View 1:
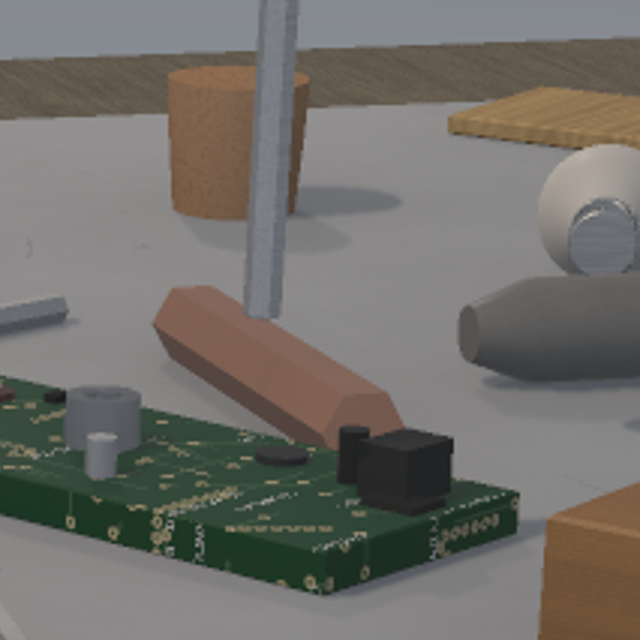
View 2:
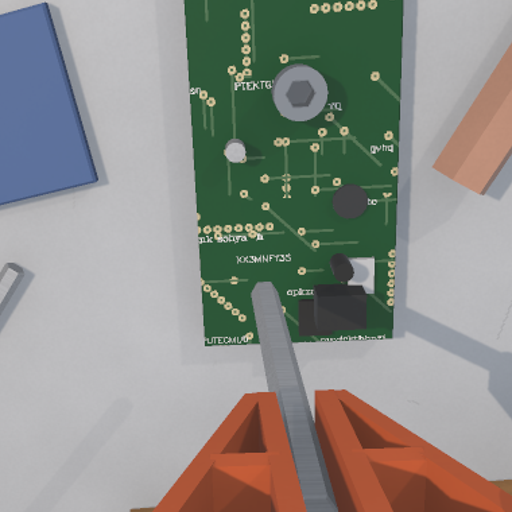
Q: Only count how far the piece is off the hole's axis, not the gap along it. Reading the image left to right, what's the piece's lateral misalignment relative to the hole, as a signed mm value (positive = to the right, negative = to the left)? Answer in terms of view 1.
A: +21.6 mm
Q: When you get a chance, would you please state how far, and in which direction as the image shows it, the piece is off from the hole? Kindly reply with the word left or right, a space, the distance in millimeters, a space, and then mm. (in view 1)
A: right 21.6 mm
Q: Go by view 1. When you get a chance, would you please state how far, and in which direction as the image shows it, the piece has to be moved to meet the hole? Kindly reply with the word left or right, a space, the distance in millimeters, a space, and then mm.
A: left 21.6 mm
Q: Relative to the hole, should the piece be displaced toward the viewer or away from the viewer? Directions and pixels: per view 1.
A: Away from the viewer
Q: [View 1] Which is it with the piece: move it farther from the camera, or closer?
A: Move it farther from the camera, 29.3 mm.
